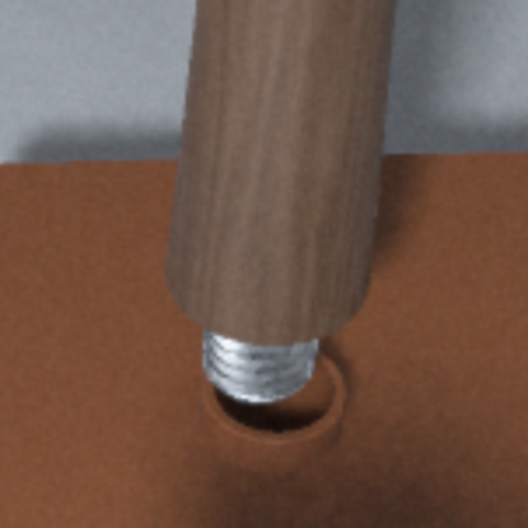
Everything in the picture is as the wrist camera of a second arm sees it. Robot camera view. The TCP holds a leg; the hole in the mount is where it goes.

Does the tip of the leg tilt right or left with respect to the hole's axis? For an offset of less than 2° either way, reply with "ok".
ok

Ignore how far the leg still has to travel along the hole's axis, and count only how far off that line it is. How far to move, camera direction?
3.2 mm away from the camera.

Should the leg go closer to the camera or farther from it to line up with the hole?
Farther

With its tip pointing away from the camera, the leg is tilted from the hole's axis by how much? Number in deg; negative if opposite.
0.0
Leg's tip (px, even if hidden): (257, 364)
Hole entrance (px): (274, 387)
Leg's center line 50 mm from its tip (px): (288, 70)
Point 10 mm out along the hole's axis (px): (279, 338)
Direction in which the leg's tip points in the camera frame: [0.02, 0.61, 0.79]
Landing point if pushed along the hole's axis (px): (253, 401)
